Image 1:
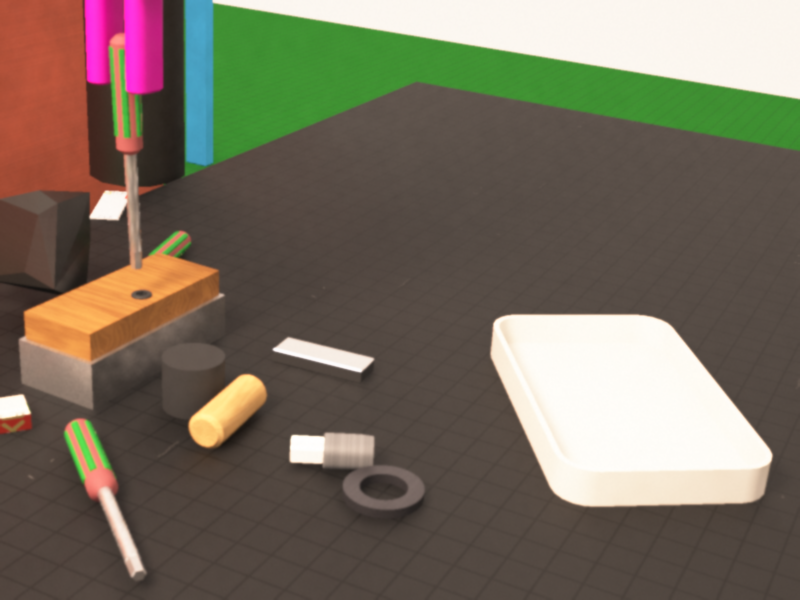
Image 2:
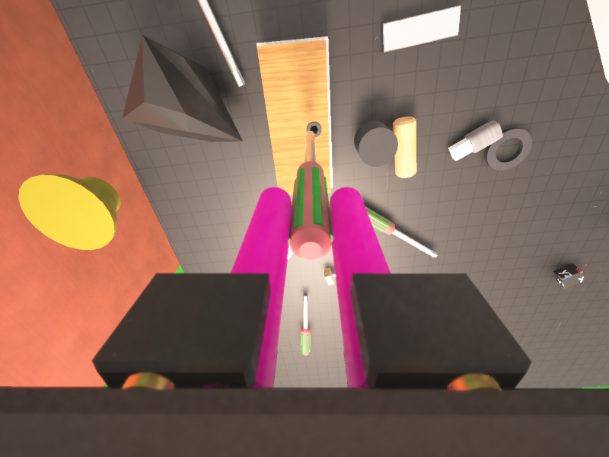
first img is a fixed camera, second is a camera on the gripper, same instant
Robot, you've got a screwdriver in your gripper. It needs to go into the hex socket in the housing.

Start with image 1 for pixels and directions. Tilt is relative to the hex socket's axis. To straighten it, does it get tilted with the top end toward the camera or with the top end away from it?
Top away
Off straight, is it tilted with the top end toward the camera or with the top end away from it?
Top toward
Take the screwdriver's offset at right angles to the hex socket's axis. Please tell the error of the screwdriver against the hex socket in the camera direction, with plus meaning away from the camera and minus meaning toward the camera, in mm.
+1.9 mm
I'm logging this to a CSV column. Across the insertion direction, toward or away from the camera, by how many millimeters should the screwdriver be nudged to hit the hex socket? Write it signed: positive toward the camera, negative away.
1.9
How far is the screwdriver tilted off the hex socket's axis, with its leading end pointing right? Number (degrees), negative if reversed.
2
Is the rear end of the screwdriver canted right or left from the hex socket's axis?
left
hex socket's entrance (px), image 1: [141, 293]
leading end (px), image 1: [136, 267]
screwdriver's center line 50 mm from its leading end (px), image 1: [131, 176]
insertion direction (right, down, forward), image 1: [-0.06, 0.92, 0.40]
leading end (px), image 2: [310, 134]
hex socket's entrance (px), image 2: [314, 129]
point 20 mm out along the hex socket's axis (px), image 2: [314, 136]
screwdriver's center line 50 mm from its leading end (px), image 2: [310, 162]
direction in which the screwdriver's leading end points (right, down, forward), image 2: [0.00, -0.57, 0.82]
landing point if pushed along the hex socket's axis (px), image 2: [310, 130]
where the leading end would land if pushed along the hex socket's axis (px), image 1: [137, 292]
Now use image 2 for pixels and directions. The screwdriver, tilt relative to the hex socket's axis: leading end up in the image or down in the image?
up
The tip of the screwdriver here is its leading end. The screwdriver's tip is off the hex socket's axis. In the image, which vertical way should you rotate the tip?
Down
